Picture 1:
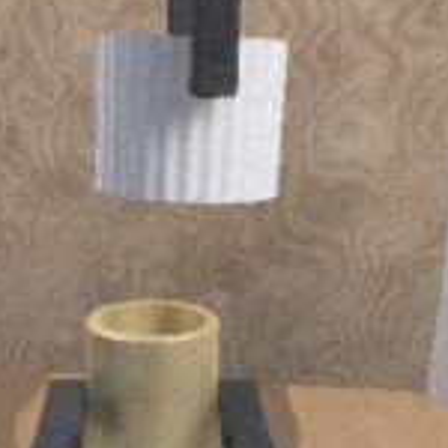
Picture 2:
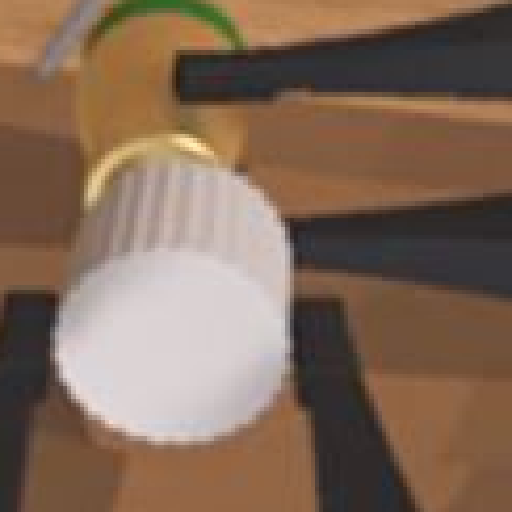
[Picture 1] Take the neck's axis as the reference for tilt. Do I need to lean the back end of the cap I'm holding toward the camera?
Yes.
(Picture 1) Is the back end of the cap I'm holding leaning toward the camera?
No.
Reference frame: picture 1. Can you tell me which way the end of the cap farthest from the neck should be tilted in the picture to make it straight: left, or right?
Left
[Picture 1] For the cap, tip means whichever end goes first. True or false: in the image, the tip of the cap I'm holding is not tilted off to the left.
False
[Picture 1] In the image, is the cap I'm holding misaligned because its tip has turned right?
No
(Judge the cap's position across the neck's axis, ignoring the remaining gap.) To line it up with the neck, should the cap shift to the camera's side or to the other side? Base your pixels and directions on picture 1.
the other side
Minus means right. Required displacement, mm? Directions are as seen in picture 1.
6 mm
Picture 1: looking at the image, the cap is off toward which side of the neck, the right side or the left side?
the right side
